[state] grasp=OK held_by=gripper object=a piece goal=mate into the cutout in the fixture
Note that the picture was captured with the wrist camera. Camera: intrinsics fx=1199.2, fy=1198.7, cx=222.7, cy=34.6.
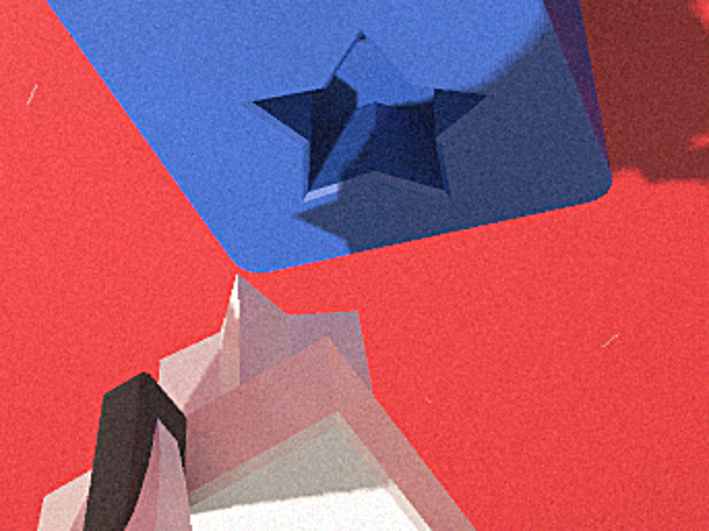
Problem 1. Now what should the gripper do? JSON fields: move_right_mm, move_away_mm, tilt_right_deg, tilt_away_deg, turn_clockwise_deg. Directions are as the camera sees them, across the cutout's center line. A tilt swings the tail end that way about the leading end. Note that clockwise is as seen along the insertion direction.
{"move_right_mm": 14.8, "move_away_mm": -15.5, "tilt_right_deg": -6, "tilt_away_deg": 21, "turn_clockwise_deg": 9}
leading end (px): (267, 362)
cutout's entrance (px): (370, 129)
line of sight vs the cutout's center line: 45°
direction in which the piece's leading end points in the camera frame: [0.00, -0.34, 0.94]
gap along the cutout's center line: 38 mm
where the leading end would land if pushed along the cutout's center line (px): (283, 184)
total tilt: 22°
